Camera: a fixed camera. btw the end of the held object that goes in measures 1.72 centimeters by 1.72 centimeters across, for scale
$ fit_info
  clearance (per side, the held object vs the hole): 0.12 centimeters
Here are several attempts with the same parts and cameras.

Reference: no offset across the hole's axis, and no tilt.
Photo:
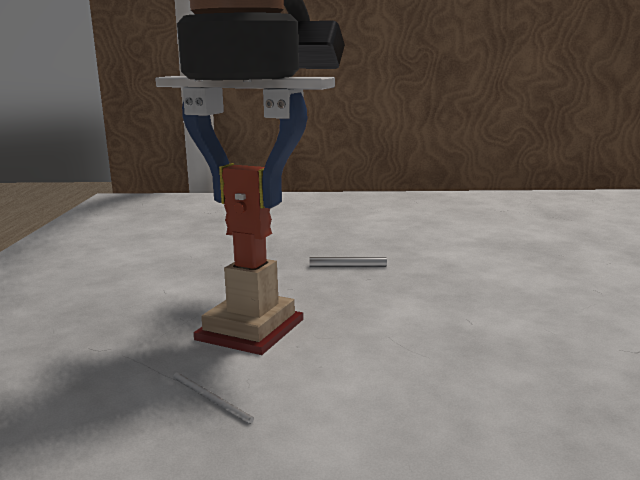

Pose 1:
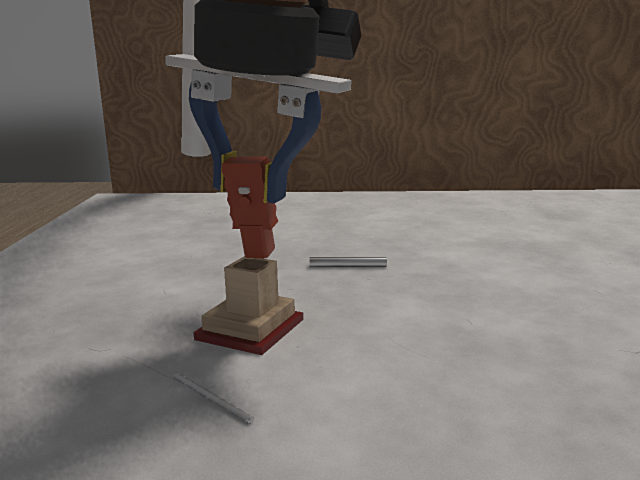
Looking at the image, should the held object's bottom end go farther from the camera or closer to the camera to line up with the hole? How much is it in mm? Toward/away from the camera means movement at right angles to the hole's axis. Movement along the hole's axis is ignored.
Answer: closer, 0.4 mm
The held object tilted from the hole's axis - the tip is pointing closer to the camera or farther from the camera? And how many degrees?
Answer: farther, 7°
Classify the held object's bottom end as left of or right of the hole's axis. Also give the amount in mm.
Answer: right, 6.7 mm
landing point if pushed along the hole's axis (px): (260, 263)
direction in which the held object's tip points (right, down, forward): [0.11, 0.90, 0.42]
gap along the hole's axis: 7.6 mm

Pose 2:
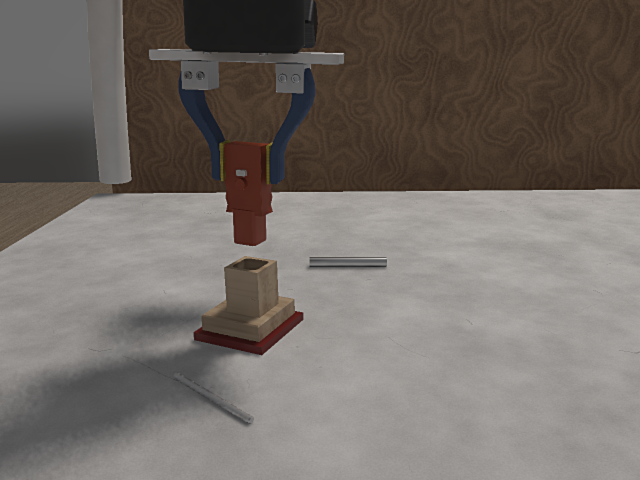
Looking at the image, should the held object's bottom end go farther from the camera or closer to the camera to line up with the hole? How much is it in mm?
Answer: closer, 0.8 mm
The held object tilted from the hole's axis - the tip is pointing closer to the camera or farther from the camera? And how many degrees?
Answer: 0°
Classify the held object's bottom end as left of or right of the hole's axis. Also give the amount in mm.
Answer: right, 0.5 mm
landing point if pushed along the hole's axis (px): (251, 263)
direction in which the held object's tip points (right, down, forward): [0.00, 0.95, 0.31]
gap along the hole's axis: 15.8 mm

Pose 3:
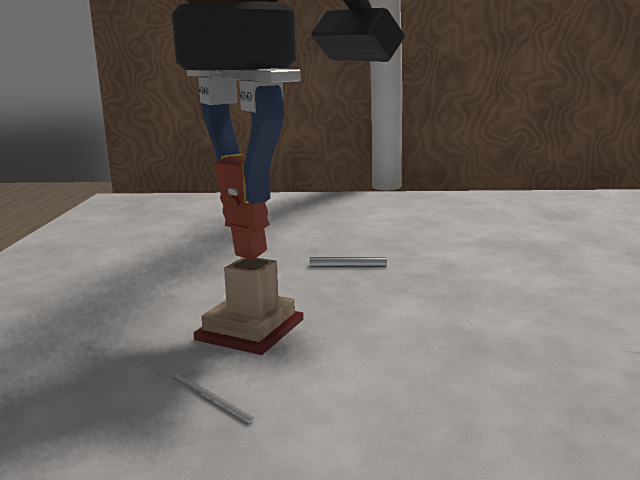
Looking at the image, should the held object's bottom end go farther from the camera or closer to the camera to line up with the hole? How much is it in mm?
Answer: closer, 4.7 mm
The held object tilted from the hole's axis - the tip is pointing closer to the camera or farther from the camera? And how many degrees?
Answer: farther, 9°
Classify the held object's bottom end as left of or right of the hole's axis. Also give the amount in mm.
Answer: right, 0.8 mm
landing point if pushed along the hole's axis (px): (251, 261)
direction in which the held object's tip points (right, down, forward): [0.08, 0.89, 0.45]
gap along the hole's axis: 6.8 mm
